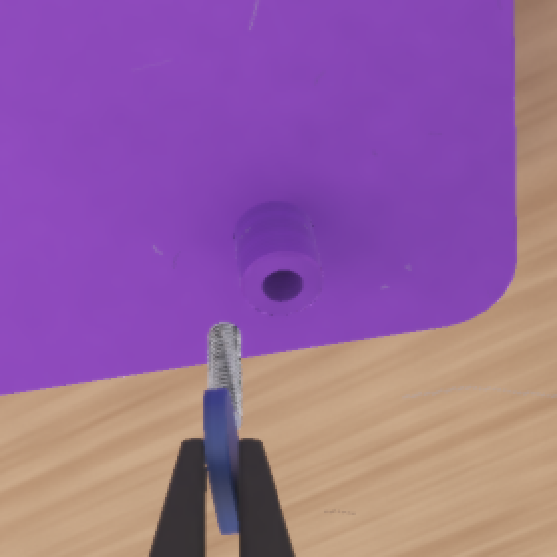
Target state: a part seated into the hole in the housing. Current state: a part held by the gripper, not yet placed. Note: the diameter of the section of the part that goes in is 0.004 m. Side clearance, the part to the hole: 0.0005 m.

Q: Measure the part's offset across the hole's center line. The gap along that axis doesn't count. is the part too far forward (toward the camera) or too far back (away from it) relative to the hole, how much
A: too far back, 6.0 mm
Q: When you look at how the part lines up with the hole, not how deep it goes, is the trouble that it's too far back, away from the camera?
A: Yes
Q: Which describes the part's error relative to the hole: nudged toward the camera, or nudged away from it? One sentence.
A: It's nudged away from the camera.
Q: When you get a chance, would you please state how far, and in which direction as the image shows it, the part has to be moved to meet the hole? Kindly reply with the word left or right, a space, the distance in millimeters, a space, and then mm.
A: right 7.8 mm
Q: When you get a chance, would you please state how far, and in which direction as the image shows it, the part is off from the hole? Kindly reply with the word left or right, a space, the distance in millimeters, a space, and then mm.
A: left 7.8 mm
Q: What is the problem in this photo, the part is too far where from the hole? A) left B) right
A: A
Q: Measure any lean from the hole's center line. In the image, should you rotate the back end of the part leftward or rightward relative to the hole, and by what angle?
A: Rightward, 4.1°
